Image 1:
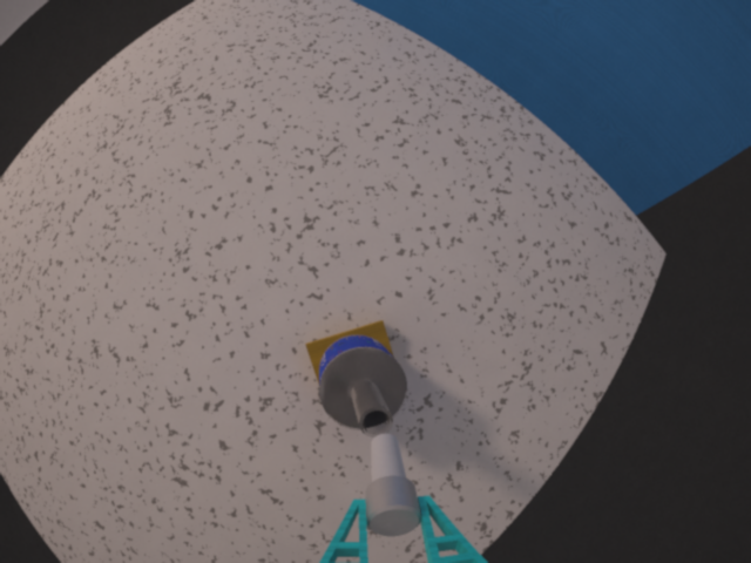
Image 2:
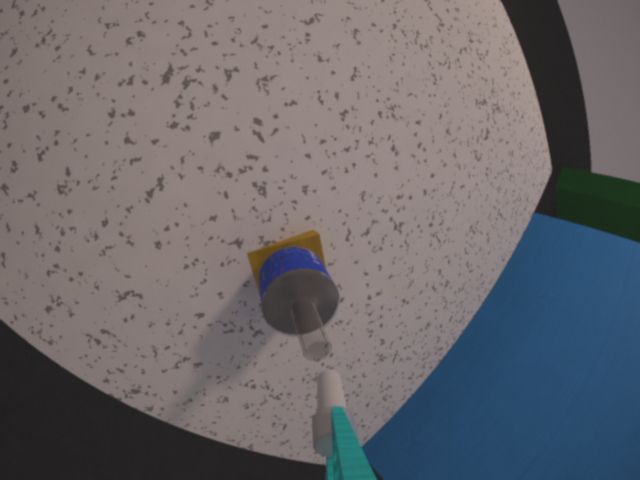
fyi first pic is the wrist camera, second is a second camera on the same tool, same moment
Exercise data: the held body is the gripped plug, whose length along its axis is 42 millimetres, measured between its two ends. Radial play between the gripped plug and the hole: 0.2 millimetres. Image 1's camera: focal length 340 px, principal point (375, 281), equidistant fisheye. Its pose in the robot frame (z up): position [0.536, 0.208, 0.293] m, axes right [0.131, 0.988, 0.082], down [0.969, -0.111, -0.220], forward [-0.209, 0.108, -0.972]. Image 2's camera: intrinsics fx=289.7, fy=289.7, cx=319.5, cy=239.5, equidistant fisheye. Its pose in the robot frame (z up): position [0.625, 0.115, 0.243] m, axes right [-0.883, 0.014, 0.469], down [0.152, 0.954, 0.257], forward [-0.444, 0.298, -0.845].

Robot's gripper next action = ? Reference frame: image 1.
Swing the gripped plug's back end 9° right and 9° towards the camera, pivoting on its leading end. Then guide it straight in.
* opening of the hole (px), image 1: (376, 422)
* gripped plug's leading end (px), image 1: (384, 444)
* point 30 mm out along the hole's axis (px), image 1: (388, 453)
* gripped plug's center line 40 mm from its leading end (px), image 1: (393, 518)
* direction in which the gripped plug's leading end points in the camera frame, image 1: [-0.05, -0.22, 0.97]
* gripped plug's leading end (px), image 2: (328, 378)
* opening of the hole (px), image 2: (317, 350)
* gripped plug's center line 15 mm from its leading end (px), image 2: (330, 399)
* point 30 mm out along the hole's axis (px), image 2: (332, 390)
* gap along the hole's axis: 22.1 mm
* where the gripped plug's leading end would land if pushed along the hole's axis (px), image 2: (317, 350)
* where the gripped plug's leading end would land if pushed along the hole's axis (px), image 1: (376, 422)

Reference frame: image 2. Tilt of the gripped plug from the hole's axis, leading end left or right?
right

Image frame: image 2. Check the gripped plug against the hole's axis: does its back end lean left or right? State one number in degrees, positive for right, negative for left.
-9
